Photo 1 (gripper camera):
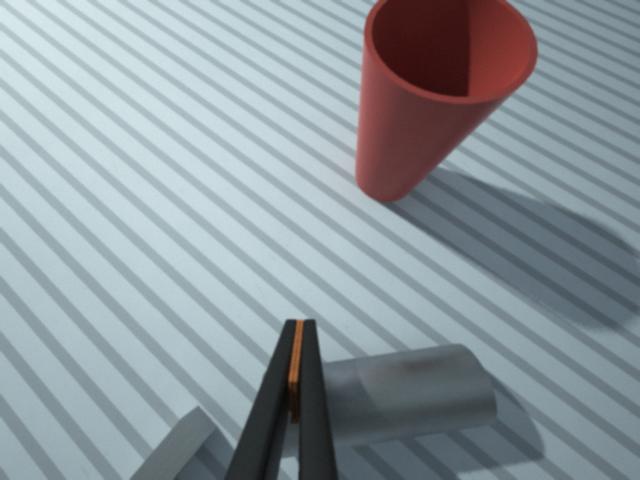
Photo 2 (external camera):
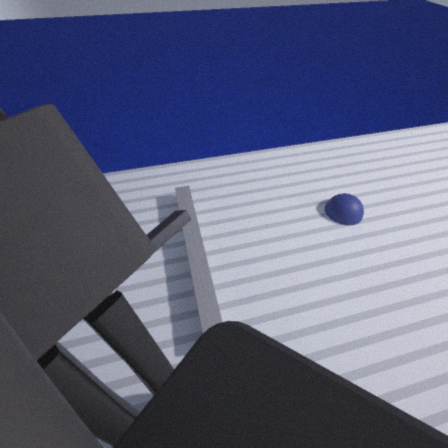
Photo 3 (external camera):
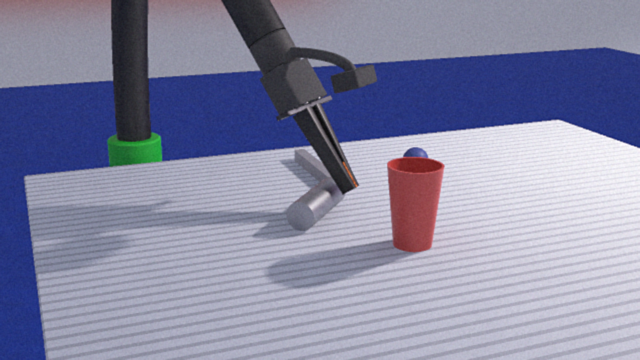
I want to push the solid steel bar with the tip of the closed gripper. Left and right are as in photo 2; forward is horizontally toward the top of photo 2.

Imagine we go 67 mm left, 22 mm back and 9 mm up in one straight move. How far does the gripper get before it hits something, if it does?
About 12 mm
